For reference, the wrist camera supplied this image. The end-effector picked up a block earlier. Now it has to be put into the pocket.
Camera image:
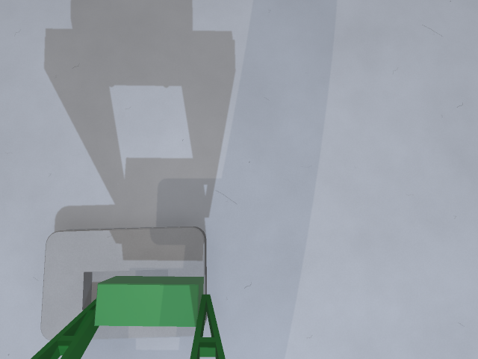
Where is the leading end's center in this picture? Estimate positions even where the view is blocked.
(159, 294)

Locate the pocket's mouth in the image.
(125, 289)

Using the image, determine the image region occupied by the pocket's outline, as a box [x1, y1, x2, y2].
[82, 269, 168, 310]

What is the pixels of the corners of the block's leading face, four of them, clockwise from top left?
(117, 276), (203, 277), (202, 312), (114, 311)

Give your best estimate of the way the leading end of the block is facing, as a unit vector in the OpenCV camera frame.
[-0.01, 0.16, 0.99]

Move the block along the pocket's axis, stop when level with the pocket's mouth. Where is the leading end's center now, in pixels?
(167, 286)

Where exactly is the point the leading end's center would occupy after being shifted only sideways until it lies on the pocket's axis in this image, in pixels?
(112, 297)

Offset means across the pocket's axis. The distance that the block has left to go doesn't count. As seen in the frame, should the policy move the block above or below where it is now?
Below

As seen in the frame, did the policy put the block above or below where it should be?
Above

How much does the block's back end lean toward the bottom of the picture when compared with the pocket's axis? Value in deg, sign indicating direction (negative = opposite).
-1

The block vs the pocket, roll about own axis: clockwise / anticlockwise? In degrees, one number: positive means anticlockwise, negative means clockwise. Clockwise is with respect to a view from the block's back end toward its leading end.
-2

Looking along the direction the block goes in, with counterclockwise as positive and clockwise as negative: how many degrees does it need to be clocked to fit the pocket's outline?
2°
